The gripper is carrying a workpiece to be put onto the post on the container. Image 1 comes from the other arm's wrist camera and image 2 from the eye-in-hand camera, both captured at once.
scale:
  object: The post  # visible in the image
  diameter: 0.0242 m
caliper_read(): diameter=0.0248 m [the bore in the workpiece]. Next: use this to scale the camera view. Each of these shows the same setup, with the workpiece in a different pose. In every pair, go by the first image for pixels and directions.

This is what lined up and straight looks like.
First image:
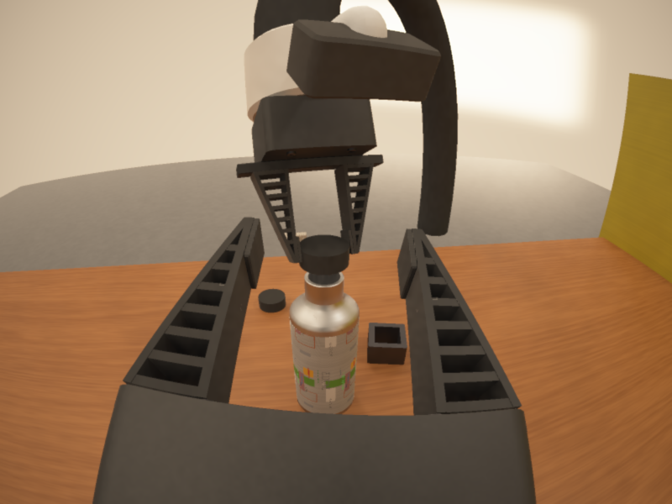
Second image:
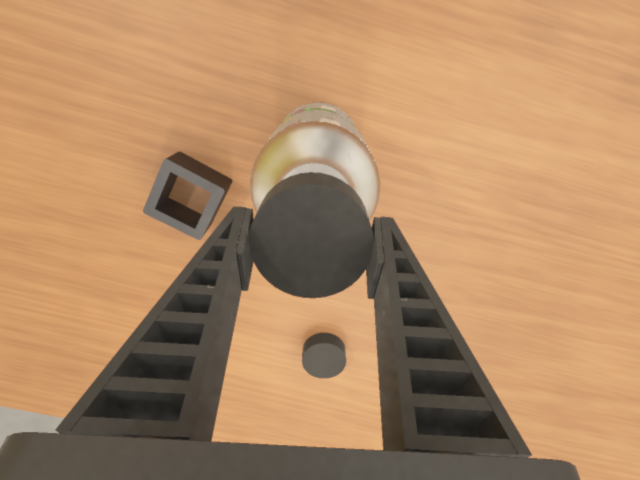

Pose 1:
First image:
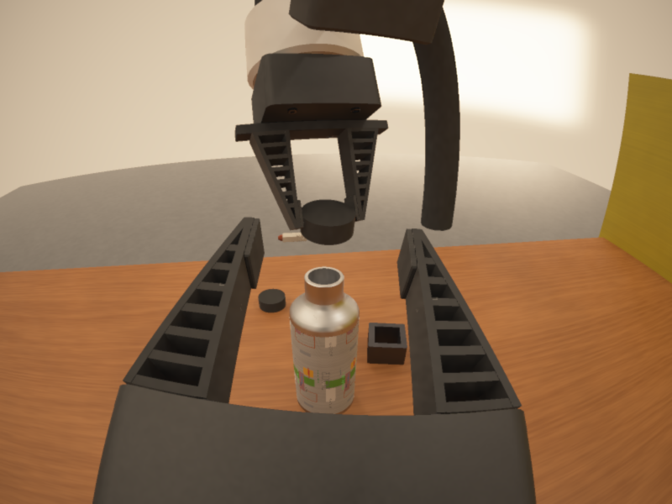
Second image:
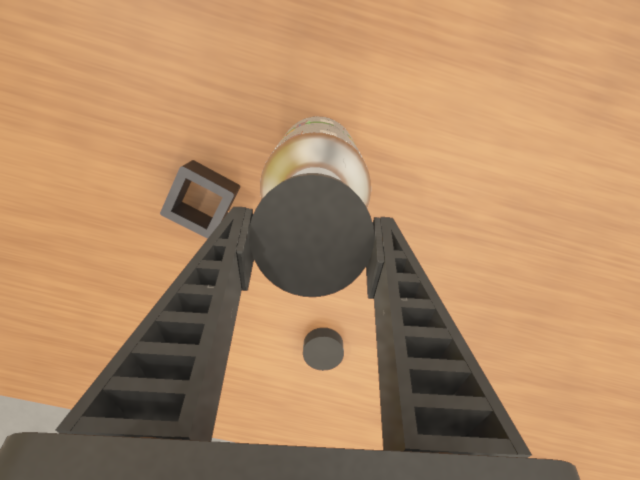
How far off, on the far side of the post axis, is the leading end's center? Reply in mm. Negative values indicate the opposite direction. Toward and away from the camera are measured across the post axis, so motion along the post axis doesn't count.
-4.1

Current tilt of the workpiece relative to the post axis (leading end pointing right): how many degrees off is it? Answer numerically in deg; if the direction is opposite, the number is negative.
-3
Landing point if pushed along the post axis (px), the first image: (326, 279)
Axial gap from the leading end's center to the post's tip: 31.9 mm

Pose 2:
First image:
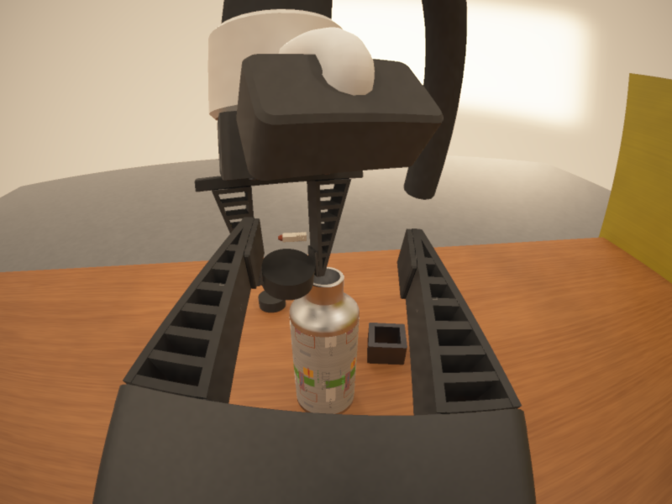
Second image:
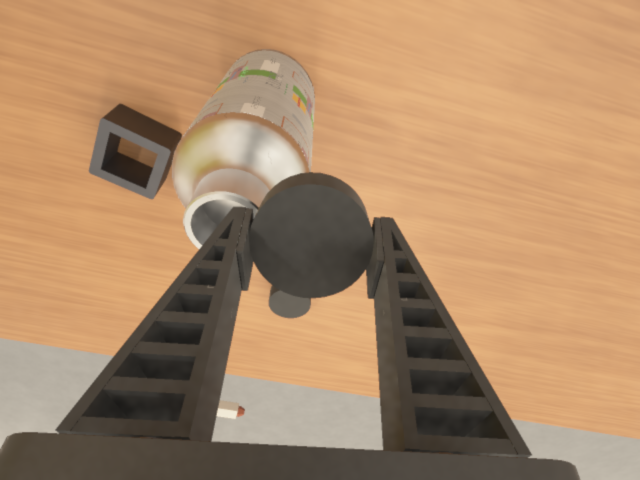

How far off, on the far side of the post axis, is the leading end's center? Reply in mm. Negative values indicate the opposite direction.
-12.0

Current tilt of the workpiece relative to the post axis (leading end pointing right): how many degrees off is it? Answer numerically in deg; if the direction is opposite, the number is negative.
-5
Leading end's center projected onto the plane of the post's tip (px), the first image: (287, 287)
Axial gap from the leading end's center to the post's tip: 4.5 mm

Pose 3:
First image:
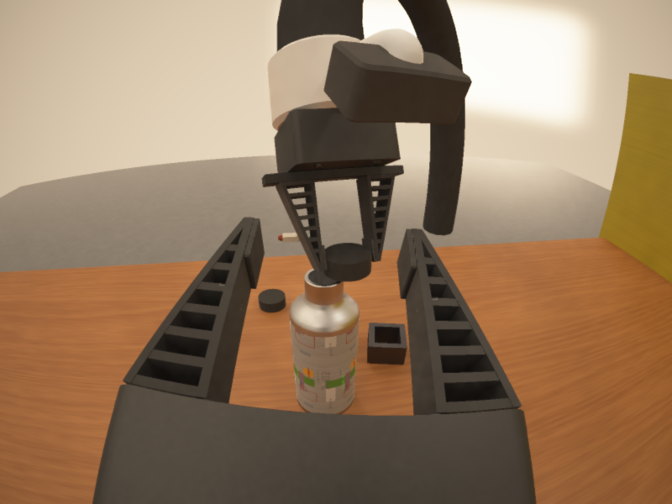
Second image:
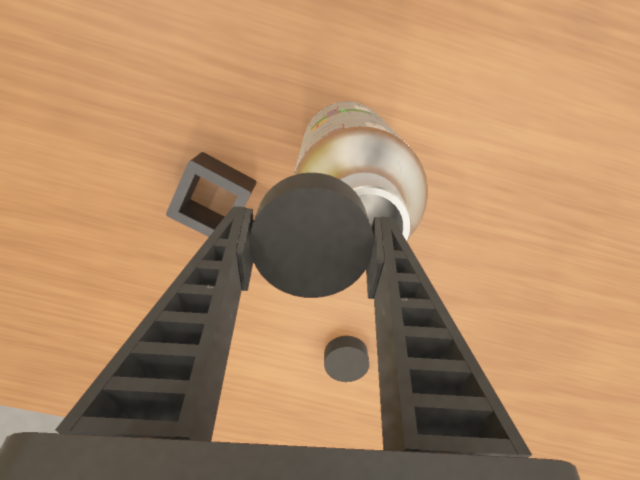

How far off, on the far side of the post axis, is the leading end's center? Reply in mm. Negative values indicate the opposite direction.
5.0

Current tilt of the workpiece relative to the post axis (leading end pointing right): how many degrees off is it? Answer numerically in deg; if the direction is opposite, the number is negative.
2
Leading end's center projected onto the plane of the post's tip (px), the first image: (347, 272)
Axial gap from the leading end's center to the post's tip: 1.7 mm
